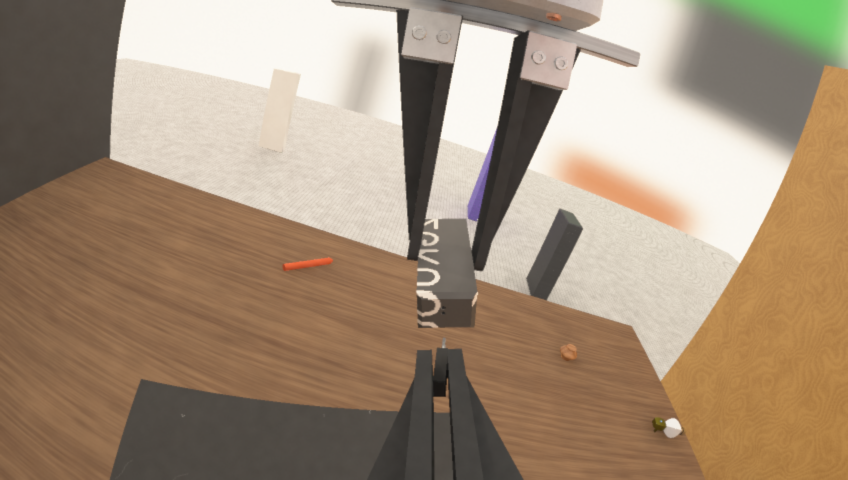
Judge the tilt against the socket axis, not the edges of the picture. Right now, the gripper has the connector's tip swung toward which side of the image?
Right
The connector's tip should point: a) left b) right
a
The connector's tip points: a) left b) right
b
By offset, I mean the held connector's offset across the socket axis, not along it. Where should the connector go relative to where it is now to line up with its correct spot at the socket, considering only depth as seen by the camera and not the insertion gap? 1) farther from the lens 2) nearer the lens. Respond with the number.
2
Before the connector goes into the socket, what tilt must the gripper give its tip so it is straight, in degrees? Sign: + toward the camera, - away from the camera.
+12.5°
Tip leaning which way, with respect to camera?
Away from the camera.
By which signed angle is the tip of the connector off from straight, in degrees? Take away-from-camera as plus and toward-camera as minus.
+12.5°
